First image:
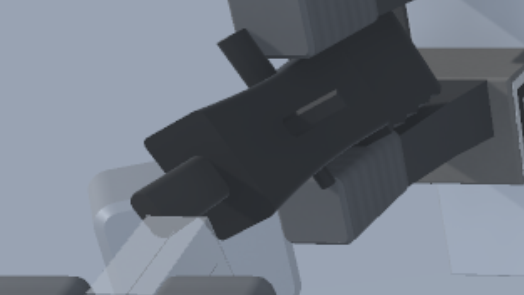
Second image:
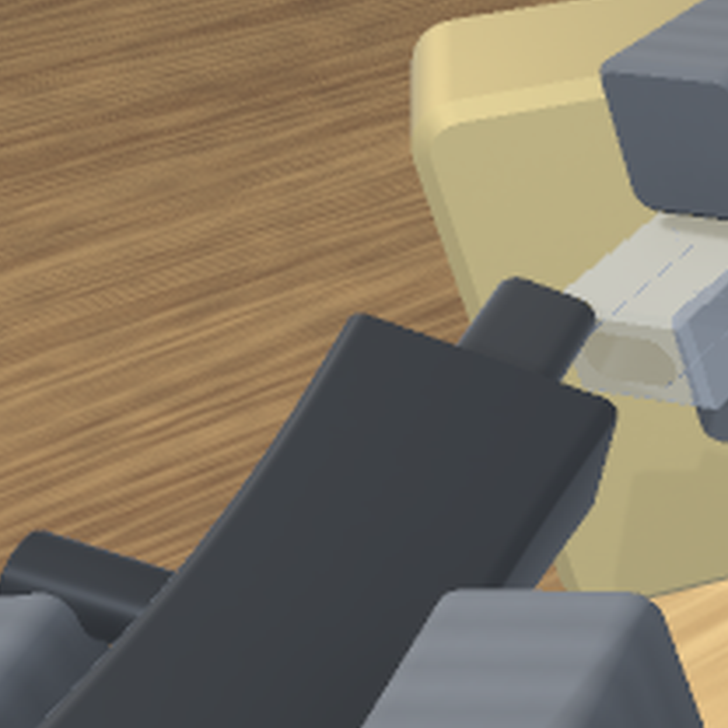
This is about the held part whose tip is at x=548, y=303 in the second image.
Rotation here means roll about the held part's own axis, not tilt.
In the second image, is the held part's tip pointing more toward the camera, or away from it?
away
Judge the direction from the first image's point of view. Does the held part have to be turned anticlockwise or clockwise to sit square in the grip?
clockwise
